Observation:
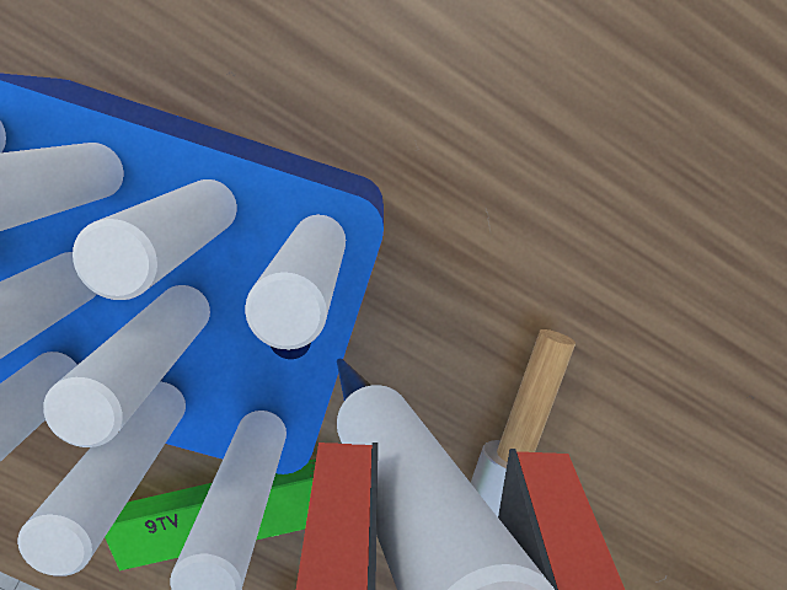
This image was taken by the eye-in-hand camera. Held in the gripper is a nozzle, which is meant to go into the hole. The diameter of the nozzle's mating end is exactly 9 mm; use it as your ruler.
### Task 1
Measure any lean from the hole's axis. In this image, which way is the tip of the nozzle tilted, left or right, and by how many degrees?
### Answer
Left, 8.6 degrees

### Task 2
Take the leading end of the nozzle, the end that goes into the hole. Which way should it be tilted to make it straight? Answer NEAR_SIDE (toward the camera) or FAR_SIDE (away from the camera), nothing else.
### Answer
NEAR_SIDE

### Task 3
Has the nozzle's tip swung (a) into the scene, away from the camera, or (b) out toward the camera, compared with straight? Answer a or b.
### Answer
a

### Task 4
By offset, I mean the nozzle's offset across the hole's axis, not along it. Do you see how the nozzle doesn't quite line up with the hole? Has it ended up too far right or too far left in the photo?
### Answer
It's ended up too far right.
